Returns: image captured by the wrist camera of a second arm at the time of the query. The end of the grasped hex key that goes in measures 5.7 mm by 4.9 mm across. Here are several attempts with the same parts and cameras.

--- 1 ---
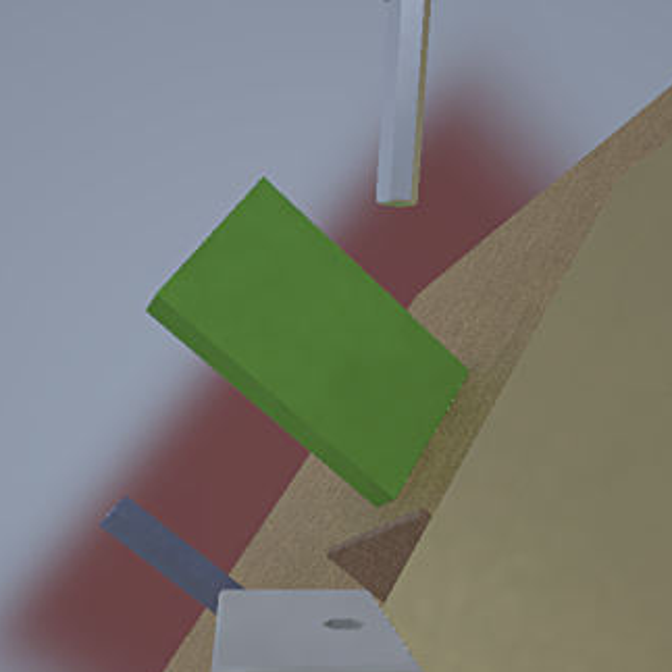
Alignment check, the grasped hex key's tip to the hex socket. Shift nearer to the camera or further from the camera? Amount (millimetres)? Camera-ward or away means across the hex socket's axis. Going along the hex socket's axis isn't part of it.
nearer, 5.7 mm
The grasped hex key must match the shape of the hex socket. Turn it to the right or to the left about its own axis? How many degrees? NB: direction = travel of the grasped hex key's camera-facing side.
0 degrees
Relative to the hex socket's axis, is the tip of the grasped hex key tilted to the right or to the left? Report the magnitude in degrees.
left, 2 degrees
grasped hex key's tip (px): (396, 204)
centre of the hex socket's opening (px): (344, 624)
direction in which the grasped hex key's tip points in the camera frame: [-0.05, 0.97, 0.22]

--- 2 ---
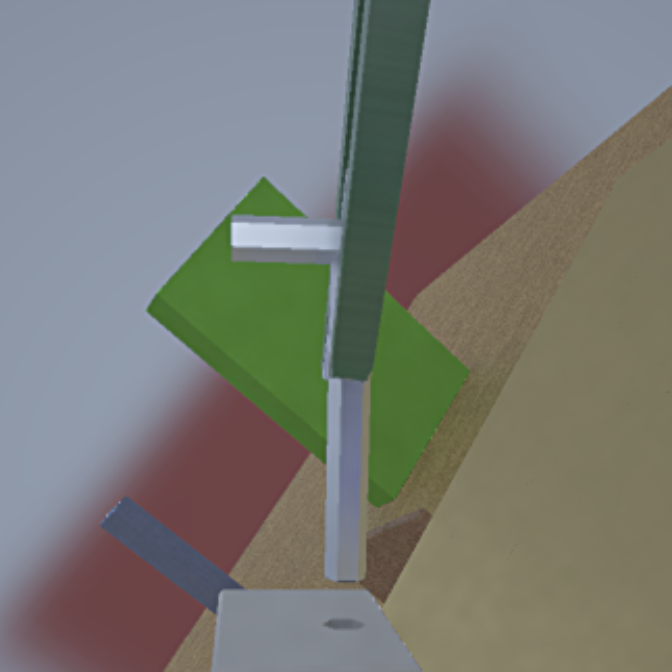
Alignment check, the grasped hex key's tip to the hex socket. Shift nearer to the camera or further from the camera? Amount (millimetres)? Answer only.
0.0 mm
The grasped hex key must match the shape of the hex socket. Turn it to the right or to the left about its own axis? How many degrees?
0 degrees
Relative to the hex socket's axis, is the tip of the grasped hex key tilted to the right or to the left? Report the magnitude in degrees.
0 degrees
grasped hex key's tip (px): (345, 578)
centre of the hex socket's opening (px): (344, 624)
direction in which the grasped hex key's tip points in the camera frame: [-0.02, 0.99, 0.14]

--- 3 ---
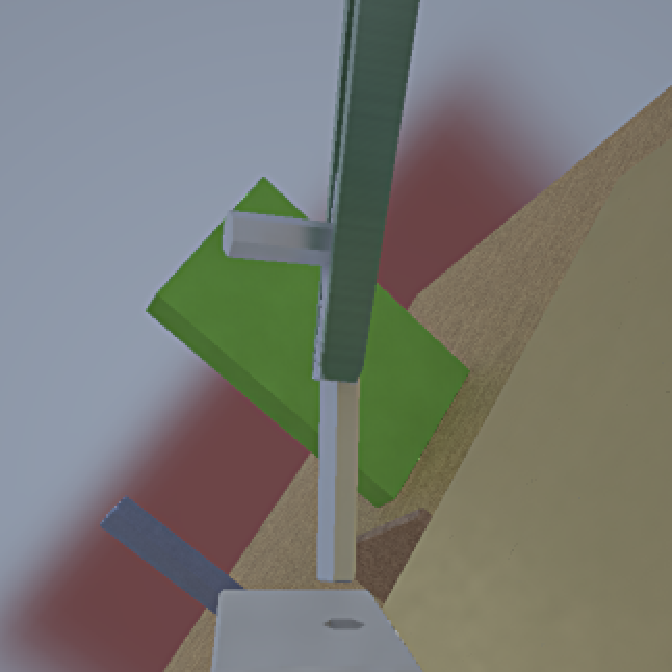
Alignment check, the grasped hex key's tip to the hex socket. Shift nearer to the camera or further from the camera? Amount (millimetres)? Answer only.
further, 0.1 mm
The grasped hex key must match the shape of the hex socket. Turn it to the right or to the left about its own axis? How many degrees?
left, 15 degrees
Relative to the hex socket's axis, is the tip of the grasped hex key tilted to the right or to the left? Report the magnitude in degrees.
0 degrees
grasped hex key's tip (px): (336, 579)
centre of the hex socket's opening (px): (344, 624)
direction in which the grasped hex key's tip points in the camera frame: [-0.02, 0.99, 0.10]

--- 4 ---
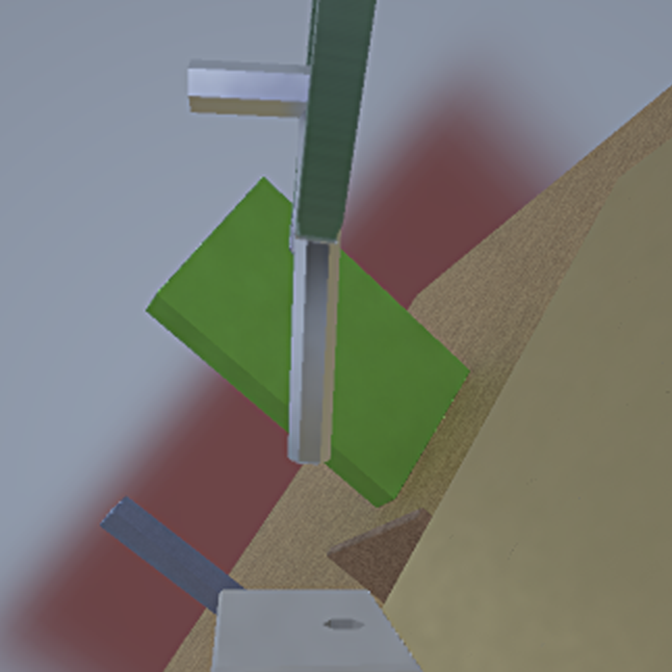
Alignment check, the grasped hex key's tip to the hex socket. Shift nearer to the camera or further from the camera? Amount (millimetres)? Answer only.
further, 0.4 mm
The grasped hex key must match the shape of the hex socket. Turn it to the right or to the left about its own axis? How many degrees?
right, 4 degrees
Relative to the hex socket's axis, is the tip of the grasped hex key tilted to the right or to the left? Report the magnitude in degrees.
left, 1 degree
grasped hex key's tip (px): (309, 460)
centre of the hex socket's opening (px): (344, 624)
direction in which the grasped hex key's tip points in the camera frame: [-0.04, 0.95, 0.30]

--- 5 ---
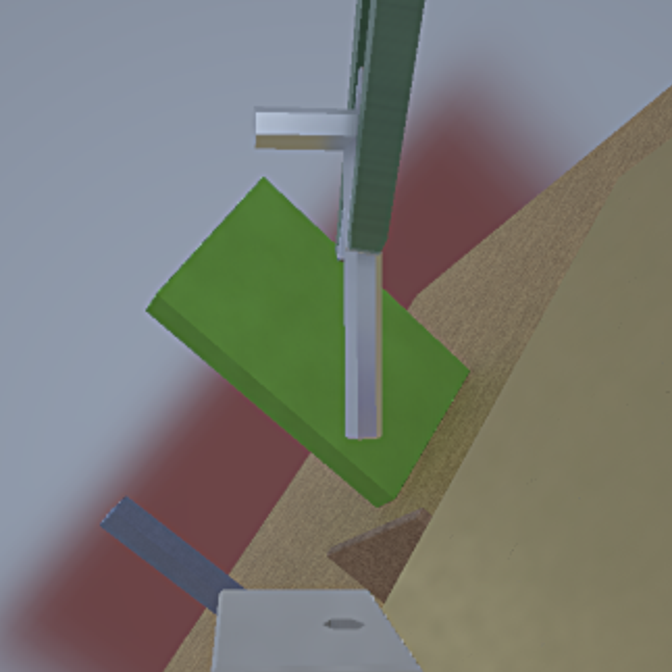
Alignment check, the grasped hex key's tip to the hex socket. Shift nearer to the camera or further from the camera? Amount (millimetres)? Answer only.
nearer, 17.4 mm
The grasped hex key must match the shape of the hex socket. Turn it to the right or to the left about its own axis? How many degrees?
left, 3 degrees
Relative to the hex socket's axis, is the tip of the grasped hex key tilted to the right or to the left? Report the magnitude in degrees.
right, 2 degrees
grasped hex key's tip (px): (363, 438)
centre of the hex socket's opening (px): (344, 624)
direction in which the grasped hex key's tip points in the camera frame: [0.01, 0.98, 0.18]

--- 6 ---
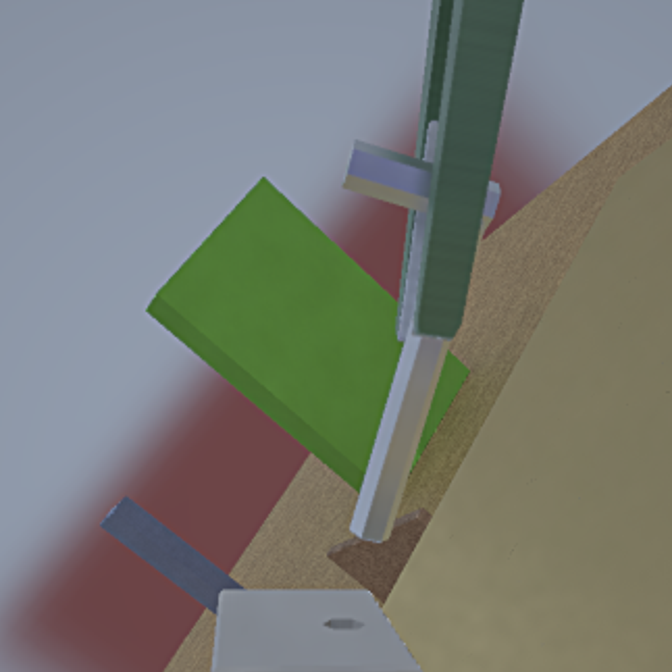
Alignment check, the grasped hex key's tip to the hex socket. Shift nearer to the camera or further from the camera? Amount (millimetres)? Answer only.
nearer, 0.5 mm
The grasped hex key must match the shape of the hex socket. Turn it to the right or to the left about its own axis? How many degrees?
right, 1 degree
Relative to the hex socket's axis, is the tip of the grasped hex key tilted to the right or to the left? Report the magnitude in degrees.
left, 15 degrees
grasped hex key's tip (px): (368, 536)
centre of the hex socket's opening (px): (344, 624)
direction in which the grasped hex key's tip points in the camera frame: [-0.26, 0.93, 0.26]
